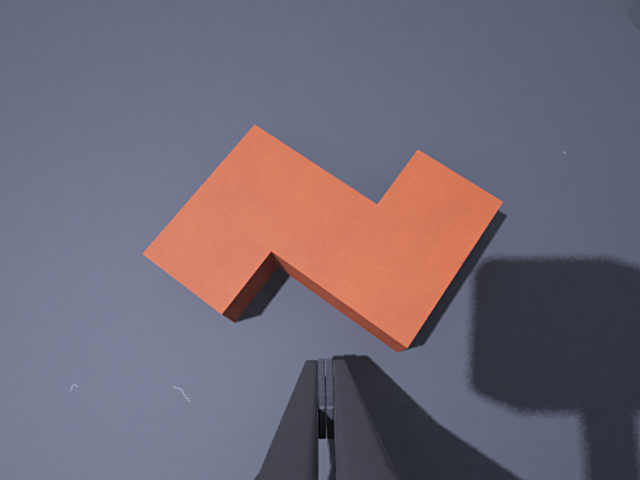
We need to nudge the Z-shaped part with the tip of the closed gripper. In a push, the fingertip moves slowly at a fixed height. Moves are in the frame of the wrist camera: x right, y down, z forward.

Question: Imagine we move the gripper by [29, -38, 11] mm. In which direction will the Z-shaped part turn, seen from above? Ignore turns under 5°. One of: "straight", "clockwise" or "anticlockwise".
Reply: anticlockwise

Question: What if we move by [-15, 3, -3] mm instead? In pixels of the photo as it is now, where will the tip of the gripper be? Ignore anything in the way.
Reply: [270, 389]
